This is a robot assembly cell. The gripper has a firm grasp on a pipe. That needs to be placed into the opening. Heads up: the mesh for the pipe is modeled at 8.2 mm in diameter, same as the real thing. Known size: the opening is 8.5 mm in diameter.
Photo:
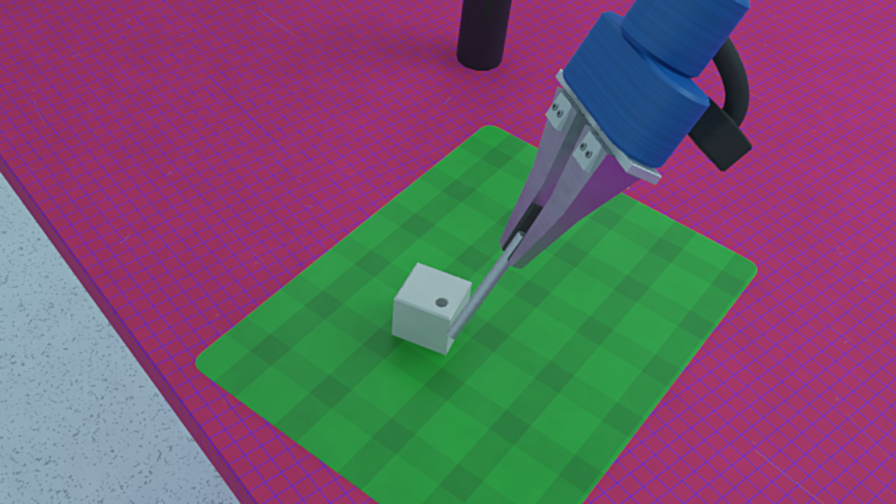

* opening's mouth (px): [441, 302]
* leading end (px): [451, 335]
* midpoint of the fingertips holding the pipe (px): [509, 256]
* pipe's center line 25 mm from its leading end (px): [472, 306]
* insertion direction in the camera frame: [-0.08, 0.70, 0.71]
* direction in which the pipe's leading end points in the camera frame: [-0.52, 0.75, 0.41]
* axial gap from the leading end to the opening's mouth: 2 mm
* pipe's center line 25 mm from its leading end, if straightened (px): [455, 309]
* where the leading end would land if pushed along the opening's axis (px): [451, 337]
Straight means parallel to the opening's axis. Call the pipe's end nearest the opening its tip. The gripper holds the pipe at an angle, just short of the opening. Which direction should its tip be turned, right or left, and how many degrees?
Right, 25 degrees
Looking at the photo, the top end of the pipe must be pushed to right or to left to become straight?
left
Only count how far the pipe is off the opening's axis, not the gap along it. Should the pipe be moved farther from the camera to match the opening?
Yes
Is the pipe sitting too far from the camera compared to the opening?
No
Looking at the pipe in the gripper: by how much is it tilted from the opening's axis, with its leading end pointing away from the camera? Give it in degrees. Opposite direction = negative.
-18
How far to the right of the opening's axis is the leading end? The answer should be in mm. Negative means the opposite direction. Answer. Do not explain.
9
